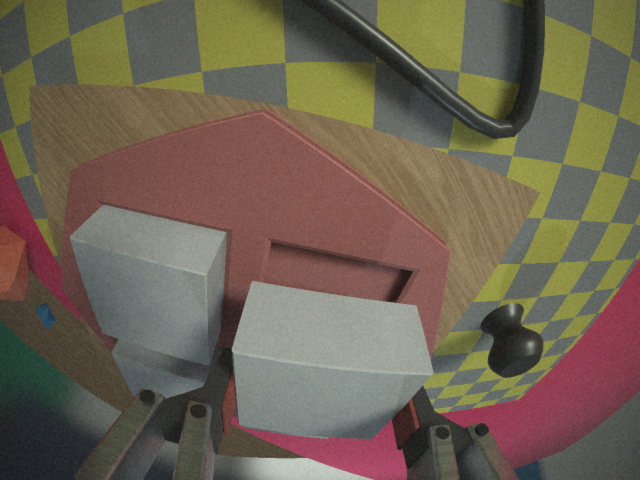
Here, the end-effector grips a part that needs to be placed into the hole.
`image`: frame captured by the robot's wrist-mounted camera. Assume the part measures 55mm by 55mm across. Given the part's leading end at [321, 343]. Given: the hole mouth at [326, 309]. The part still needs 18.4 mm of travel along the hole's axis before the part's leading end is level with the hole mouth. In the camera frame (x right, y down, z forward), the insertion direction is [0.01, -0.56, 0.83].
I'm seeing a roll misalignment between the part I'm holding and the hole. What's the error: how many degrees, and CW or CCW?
4° CCW

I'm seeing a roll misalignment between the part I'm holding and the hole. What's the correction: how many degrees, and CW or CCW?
4° CW

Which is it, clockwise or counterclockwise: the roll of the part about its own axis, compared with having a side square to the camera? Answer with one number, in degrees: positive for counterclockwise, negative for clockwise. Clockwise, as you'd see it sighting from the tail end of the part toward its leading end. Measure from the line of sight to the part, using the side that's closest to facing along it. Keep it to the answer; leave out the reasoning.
-9

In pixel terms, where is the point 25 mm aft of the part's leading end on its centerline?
[319, 402]

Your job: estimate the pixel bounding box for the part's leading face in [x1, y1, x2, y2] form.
[250, 281, 414, 383]

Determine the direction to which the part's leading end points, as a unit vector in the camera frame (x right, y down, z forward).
[0.03, -0.56, 0.83]

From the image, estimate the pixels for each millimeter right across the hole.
2.4

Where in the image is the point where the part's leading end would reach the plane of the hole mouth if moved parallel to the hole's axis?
[322, 309]
